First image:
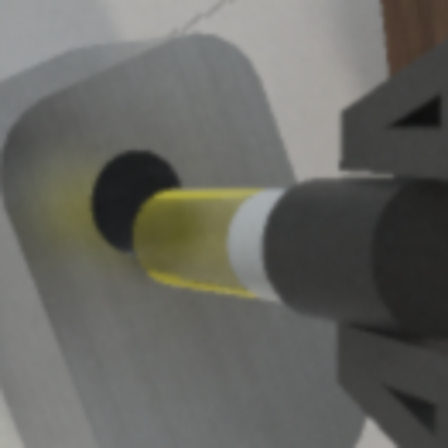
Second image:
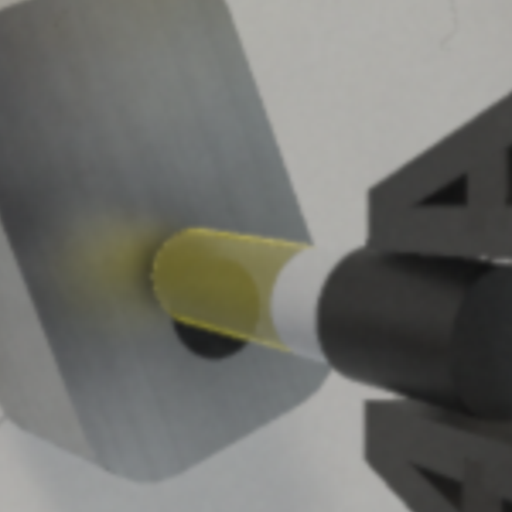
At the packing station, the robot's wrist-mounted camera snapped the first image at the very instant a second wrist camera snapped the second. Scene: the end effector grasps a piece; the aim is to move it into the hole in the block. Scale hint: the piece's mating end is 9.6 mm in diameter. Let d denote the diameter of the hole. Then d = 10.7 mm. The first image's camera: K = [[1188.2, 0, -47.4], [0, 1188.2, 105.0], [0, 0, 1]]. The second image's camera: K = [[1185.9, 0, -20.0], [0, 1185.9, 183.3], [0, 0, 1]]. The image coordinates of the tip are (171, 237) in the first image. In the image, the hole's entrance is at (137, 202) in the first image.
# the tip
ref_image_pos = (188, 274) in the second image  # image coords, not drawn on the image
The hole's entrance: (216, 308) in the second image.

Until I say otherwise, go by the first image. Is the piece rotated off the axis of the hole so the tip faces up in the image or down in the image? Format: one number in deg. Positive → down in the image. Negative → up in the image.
3
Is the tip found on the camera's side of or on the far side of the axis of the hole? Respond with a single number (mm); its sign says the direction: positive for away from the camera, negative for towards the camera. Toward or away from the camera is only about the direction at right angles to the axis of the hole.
4
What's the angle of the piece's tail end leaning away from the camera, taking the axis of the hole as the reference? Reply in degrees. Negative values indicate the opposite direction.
-4
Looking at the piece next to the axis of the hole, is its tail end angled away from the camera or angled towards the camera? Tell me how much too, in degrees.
4° towards
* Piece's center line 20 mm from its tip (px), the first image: (279, 245)
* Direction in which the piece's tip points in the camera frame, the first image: [-0.29, 0.07, 0.95]
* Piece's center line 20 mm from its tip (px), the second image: (318, 302)
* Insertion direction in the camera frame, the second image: [-0.35, 0.01, 0.94]
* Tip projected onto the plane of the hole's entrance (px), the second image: (185, 273)
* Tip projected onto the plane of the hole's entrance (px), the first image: (168, 236)
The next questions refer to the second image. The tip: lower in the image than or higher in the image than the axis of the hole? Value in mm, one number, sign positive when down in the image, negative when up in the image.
-3
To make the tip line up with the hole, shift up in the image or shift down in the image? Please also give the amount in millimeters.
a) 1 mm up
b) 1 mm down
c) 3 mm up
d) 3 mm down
d
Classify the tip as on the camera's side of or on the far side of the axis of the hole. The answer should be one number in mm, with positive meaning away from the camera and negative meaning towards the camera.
-4
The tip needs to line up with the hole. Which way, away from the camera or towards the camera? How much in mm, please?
4 mm away
